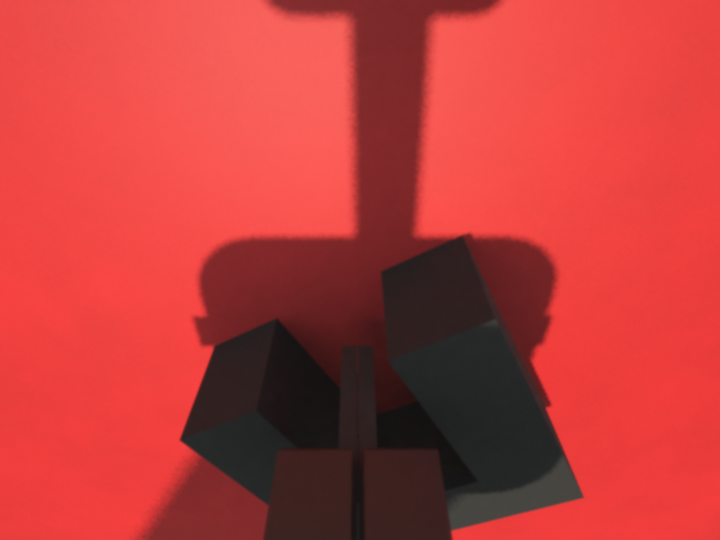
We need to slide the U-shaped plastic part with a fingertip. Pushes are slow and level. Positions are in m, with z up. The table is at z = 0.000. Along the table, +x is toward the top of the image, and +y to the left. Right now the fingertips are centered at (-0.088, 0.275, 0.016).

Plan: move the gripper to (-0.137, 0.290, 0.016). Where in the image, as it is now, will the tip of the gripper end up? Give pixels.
(311, 475)

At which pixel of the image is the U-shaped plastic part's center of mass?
(400, 427)

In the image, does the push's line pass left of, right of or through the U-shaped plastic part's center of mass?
Left of it

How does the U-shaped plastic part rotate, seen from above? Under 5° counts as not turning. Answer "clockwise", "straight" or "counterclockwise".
counterclockwise
